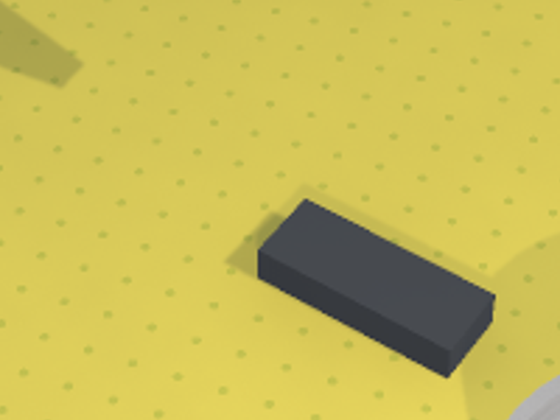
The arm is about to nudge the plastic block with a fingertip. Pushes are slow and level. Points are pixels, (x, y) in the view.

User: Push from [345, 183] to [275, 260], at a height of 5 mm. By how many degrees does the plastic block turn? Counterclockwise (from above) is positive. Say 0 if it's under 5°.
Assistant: 35
